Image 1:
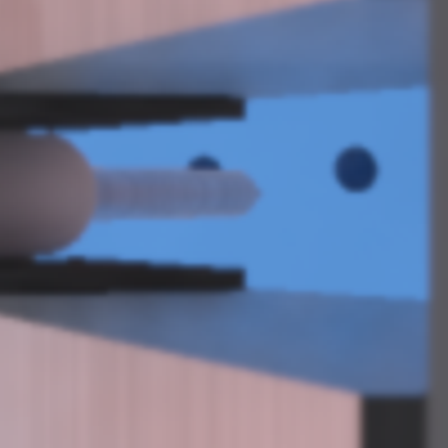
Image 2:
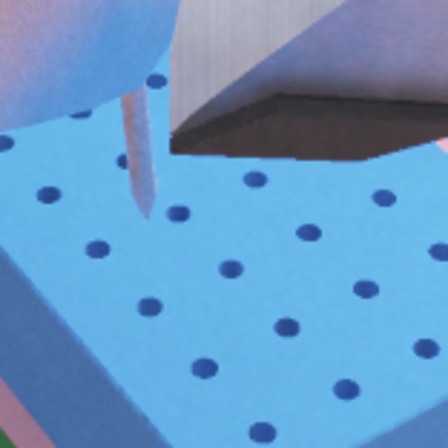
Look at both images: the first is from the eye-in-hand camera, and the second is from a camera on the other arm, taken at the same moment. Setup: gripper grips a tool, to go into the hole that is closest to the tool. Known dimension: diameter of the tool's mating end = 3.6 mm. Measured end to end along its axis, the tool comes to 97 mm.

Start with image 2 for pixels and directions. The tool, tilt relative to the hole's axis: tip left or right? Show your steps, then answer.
Tip at (146, 218)
20 mm back along its center line: (136, 121)
If it were straight, that would be at (144, 109)
The difference has a component of 8.4 px left
At about 7.5 px/mm, that's 8.4 / 7.5 = 1.1 mm
Its back end leans asin(1.1 / 20) = 3° that way, so its tip points right
Final answer: Right
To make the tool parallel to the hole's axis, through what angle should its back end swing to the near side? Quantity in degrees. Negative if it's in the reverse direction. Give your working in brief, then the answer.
If it were straight, the tool would be seen about 47° from end-on
It's seen about 40° from end-on
Its back end leans 47 - 40 = 7° to the near side, so its tip points to the far side
Final answer: -7
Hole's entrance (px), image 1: (355, 169)
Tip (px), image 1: (259, 193)
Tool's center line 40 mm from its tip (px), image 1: (26, 193)
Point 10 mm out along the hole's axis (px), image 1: (303, 177)
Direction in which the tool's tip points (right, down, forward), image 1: [0.47, 0.00, 0.88]
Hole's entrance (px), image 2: (149, 307)
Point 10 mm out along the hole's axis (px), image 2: (148, 259)
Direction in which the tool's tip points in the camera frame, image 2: [0.00, 0.58, 0.82]
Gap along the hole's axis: 17.2 mm
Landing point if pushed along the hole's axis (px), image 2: (148, 303)
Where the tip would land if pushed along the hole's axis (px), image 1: (352, 178)
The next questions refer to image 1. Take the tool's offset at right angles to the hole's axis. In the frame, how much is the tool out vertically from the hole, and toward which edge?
0.7 mm, toward the bottom edge
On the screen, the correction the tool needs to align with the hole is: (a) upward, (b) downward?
(a) upward
